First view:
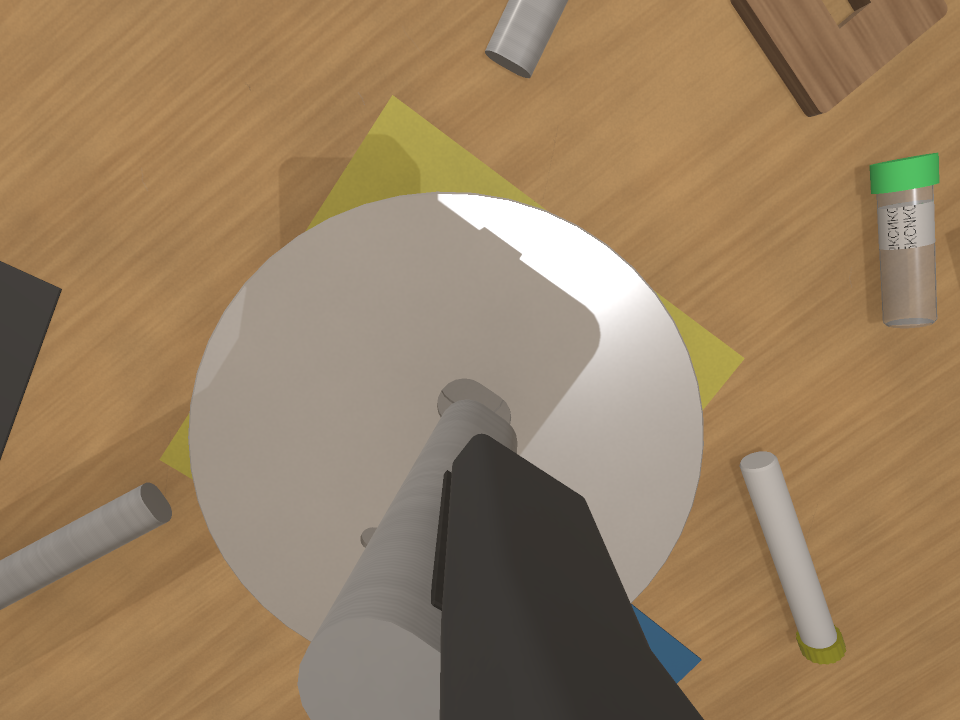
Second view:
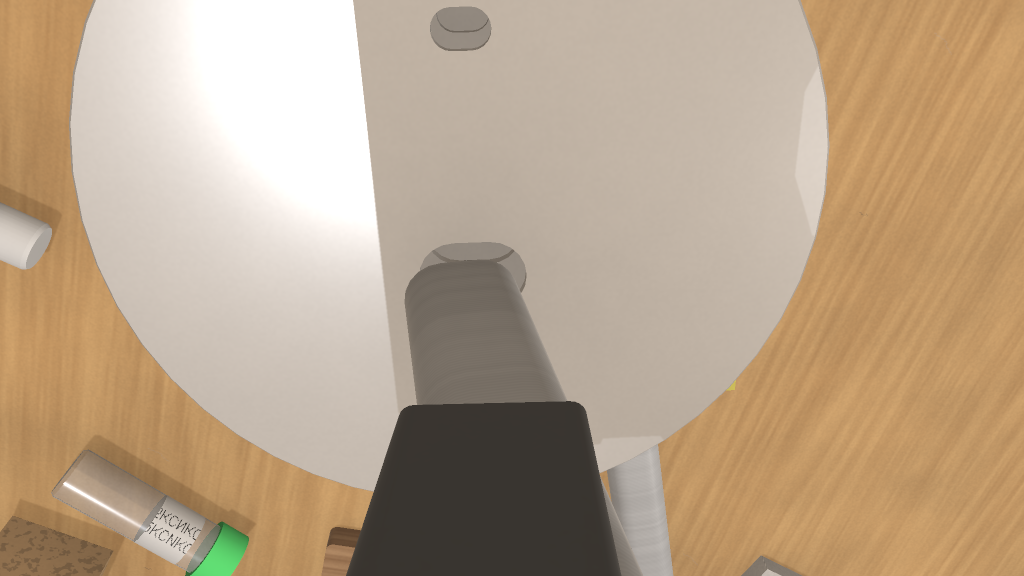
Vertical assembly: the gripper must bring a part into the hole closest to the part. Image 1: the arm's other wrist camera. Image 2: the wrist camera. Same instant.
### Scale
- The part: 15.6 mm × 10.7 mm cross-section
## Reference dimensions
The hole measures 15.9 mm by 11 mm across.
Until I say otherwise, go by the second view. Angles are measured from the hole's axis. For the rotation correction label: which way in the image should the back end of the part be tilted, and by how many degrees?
Left, 8°
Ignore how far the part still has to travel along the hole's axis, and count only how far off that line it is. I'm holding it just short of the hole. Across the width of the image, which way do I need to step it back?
To the right.
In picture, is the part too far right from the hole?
No
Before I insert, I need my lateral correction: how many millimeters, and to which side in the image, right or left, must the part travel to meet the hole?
1.5 mm, right
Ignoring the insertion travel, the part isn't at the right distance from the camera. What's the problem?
It's too close to the camera.
